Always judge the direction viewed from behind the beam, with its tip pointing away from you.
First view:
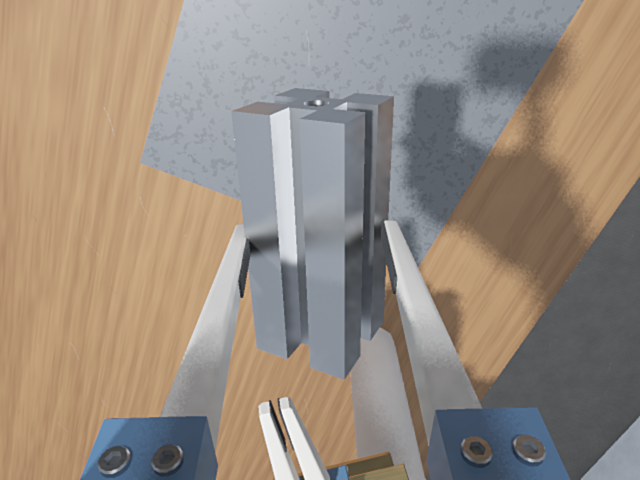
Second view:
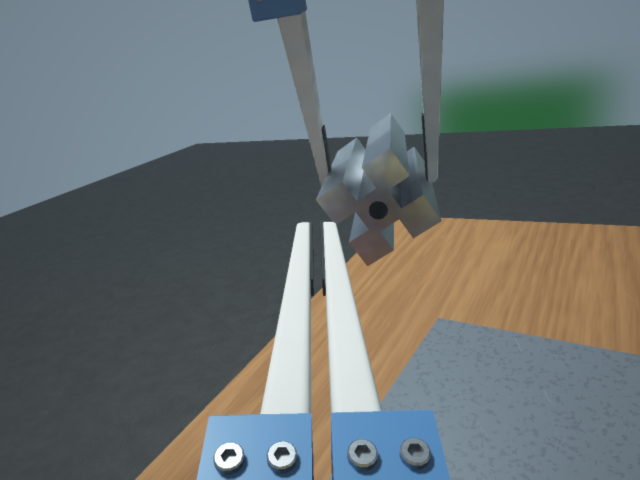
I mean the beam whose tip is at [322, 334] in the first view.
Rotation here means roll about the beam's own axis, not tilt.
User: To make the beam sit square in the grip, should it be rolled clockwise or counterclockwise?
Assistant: counterclockwise

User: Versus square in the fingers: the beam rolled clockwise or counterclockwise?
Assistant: clockwise
